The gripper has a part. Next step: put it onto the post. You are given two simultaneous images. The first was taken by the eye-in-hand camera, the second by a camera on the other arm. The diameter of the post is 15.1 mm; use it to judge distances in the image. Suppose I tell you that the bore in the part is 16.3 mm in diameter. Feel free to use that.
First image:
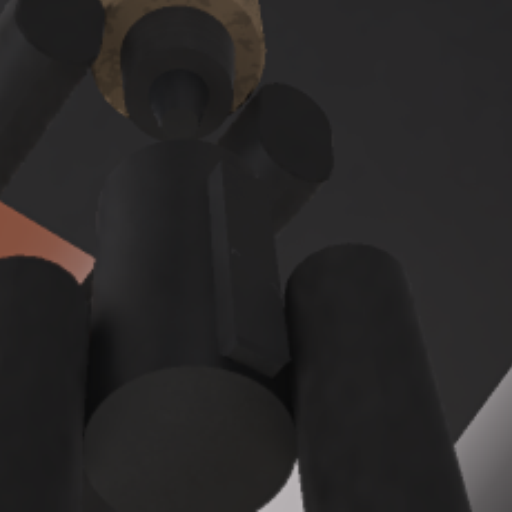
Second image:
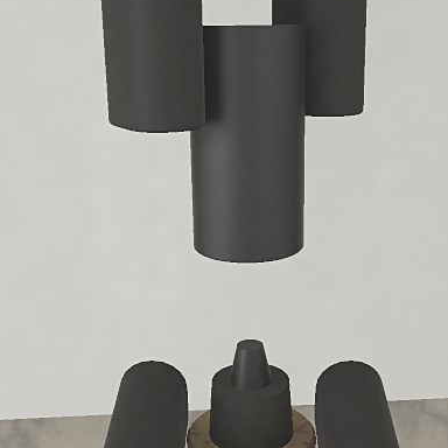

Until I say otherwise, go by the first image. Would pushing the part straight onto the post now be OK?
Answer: Yes. It's lined up and straight, so push it straight on.
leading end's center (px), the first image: (182, 209)
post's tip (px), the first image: (179, 124)
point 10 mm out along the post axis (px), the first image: (181, 170)
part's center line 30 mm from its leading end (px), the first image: (188, 406)
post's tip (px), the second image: (250, 344)
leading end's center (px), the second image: (248, 246)
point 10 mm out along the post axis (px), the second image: (249, 290)
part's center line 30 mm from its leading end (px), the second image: (246, 61)
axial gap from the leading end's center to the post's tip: 18 mm
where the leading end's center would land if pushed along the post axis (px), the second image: (250, 344)
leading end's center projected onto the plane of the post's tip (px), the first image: (179, 124)
